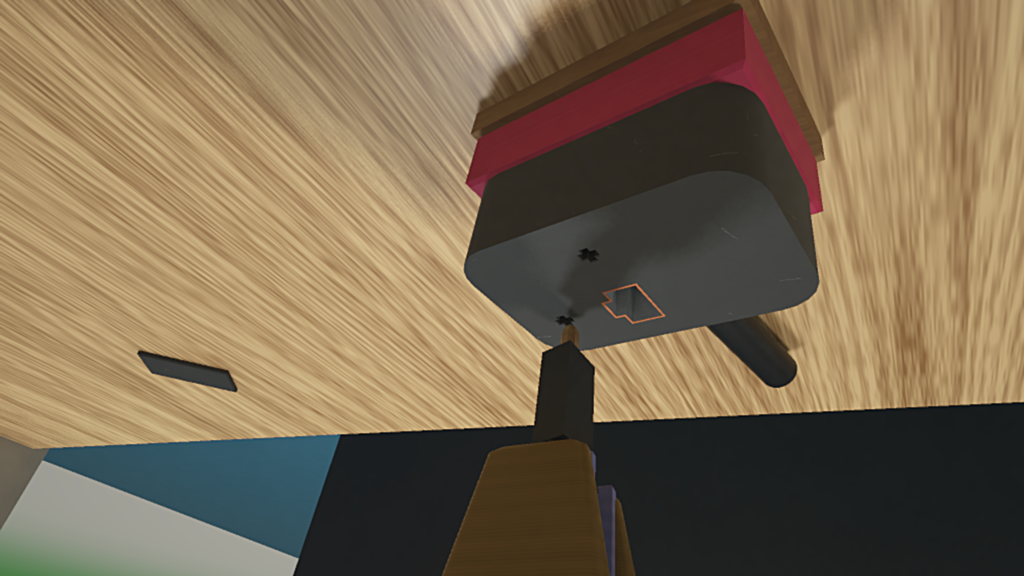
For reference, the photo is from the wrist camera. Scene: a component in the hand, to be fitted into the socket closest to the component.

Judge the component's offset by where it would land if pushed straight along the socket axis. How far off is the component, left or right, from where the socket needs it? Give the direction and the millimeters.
1.6 mm right
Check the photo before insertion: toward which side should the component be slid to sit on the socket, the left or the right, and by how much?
The left, 1.6 mm
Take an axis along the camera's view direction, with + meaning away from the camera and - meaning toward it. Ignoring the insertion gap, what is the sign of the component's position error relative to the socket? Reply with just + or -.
-
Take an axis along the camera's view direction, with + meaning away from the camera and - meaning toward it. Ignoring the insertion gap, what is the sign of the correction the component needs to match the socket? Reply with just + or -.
+
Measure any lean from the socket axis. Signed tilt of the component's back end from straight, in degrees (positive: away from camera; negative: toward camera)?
-15°
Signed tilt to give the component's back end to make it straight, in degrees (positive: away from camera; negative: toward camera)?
+15°
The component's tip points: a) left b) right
a
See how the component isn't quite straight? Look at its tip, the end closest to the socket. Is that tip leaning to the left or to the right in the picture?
Left
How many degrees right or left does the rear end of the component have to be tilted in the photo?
3° left.
